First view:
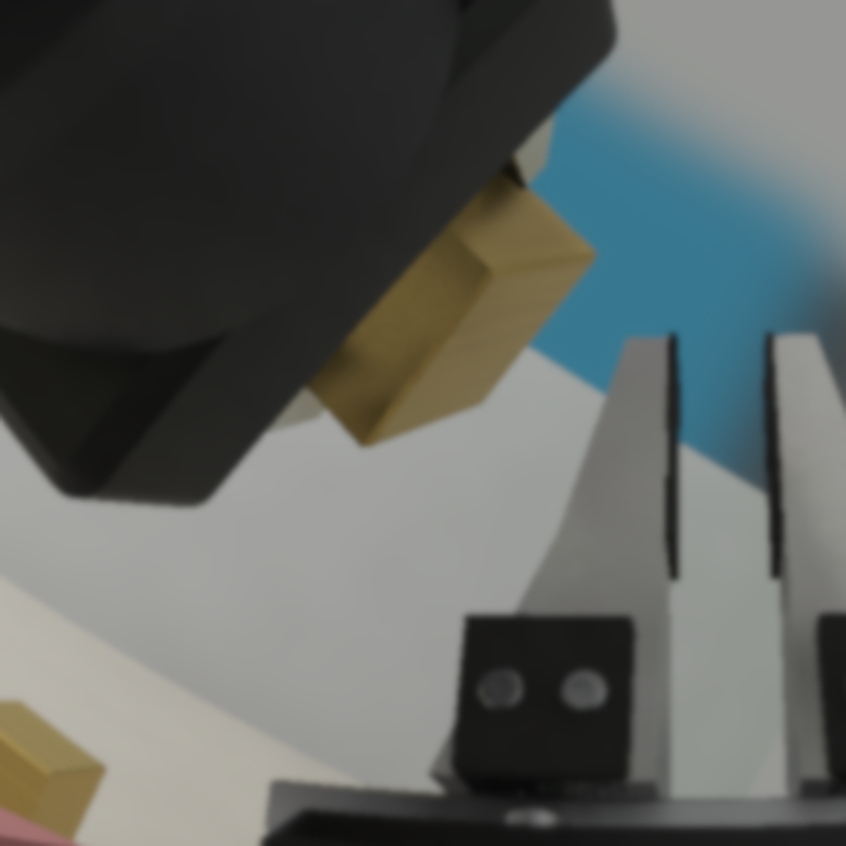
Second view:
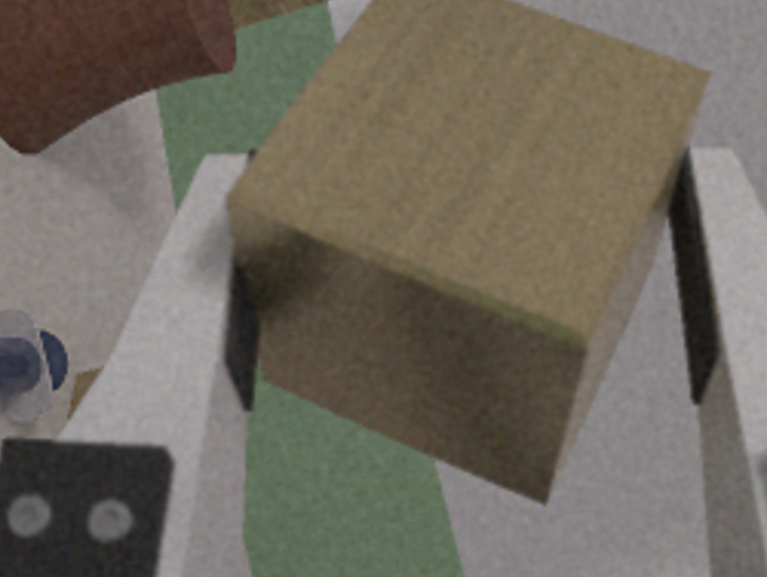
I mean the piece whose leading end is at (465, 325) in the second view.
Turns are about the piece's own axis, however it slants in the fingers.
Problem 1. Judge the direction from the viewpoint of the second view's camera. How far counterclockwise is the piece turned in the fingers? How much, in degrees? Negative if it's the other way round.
-25
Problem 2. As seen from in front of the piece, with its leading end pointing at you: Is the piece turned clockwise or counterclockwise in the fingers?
counterclockwise
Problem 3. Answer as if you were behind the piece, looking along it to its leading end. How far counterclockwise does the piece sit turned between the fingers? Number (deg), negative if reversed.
-25
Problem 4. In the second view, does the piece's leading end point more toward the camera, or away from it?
away
